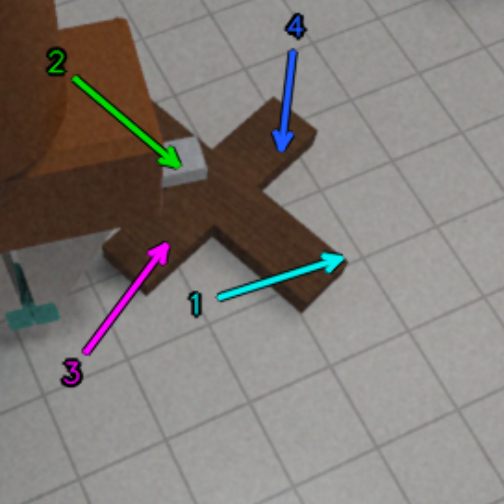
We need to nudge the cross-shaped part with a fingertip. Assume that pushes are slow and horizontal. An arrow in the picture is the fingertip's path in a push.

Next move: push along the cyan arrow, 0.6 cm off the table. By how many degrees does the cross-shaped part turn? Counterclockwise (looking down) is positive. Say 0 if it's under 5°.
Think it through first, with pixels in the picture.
The push goes from [219, 297] to [340, 258].
In the picture, it goes mostly right.
The center of mass is at [212, 192].
The push's line passes below the center of mass.
Pushing right, below the center of mass, turns it counterclockwise.
Answer: 27
